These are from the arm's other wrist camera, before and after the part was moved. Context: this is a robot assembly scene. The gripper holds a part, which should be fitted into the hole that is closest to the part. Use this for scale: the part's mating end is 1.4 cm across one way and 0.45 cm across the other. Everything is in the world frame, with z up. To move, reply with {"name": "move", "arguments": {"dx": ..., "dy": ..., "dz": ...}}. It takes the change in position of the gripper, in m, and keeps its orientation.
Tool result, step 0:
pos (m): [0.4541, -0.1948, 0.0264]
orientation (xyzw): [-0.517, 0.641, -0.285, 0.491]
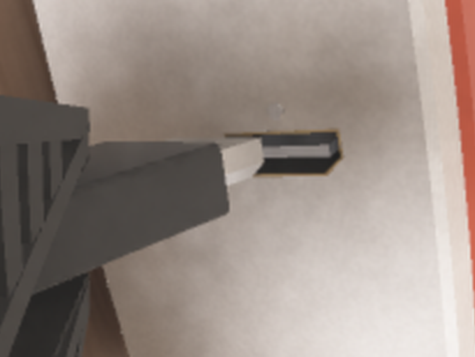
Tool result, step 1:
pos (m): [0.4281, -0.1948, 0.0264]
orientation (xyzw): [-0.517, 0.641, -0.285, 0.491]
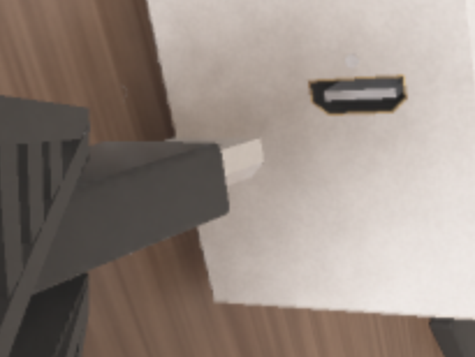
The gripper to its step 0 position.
{"name": "move", "arguments": {"dx": 0.0260, "dy": 0.0000, "dz": 0.0000}}
